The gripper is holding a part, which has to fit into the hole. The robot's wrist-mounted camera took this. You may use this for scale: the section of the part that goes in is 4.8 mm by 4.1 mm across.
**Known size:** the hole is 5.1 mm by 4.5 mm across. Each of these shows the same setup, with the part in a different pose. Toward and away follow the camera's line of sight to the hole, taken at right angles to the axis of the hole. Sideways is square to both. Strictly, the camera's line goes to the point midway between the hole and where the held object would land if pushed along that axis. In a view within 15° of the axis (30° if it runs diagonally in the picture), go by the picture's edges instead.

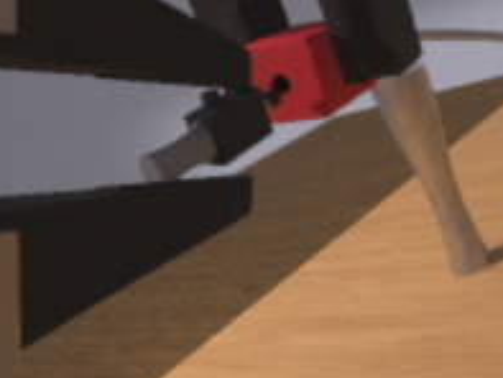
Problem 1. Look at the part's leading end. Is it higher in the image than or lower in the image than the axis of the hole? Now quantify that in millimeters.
1.7 mm lower
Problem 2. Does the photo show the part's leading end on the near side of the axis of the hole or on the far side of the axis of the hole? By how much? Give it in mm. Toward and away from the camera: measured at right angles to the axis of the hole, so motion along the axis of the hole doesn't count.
1.5 mm to the far side
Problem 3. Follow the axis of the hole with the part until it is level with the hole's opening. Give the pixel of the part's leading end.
[280, 93]

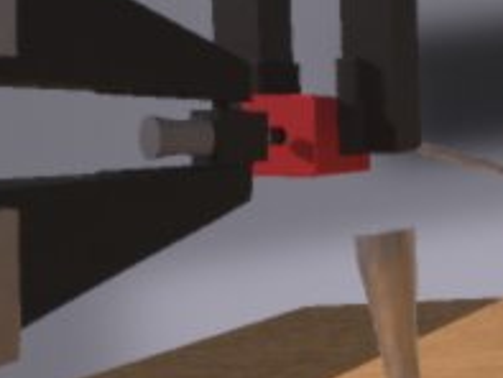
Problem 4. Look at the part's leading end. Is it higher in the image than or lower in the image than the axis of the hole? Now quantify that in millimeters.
0.0 mm
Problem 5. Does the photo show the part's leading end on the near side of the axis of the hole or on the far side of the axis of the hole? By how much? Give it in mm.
0.0 mm
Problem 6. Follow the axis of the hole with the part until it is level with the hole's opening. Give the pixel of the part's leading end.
[277, 136]

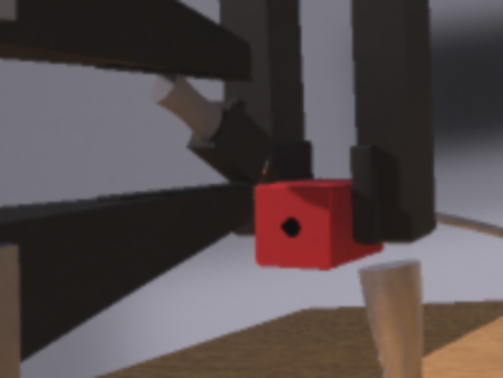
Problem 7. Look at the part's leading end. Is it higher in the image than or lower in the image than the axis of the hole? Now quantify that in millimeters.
11.4 mm higher
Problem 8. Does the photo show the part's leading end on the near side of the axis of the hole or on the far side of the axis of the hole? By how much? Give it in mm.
2.5 mm to the far side
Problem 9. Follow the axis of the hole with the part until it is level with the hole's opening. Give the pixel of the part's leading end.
[274, 176]

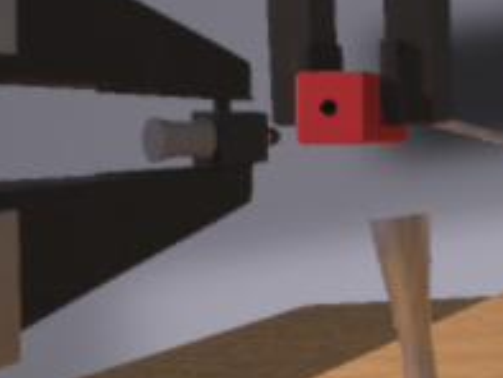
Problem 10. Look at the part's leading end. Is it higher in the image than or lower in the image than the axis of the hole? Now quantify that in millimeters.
6.9 mm lower
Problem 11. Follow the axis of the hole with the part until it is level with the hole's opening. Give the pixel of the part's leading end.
[328, 135]

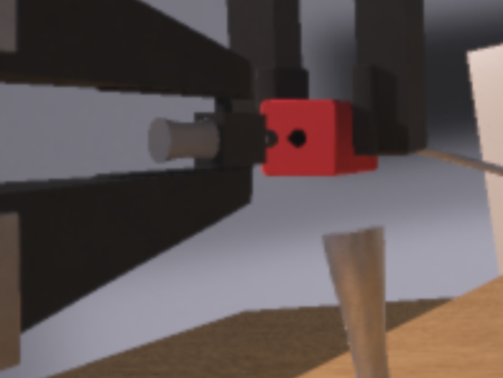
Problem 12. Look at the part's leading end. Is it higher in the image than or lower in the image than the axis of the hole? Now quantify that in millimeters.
0.0 mm
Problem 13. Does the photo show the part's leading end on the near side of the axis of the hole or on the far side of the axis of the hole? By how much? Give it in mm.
0.0 mm
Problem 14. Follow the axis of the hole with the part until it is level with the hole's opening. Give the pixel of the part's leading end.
[297, 138]

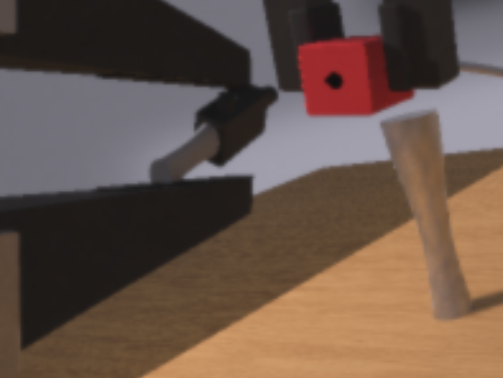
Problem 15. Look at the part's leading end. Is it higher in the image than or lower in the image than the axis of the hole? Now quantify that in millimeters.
1.4 mm higher
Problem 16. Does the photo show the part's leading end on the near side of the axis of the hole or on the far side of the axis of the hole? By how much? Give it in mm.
1.3 mm to the far side
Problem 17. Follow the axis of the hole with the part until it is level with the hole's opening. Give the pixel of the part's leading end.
[329, 76]

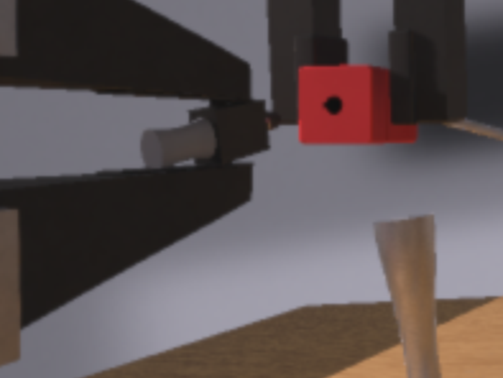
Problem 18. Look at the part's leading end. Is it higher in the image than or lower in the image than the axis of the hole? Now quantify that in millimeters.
3.8 mm lower
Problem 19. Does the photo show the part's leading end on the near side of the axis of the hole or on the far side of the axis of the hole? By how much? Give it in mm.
8.2 mm to the far side
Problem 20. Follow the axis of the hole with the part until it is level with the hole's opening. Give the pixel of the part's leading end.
[302, 120]

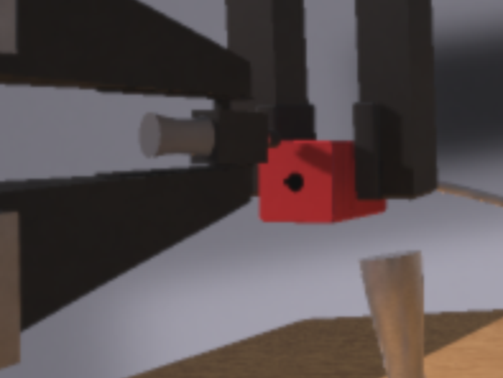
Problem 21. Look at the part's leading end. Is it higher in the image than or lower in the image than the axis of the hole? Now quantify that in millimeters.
9.5 mm higher
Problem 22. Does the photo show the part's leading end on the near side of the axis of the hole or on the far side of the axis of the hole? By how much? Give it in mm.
3.6 mm to the far side
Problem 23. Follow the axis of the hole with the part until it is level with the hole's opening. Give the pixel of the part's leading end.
[279, 139]
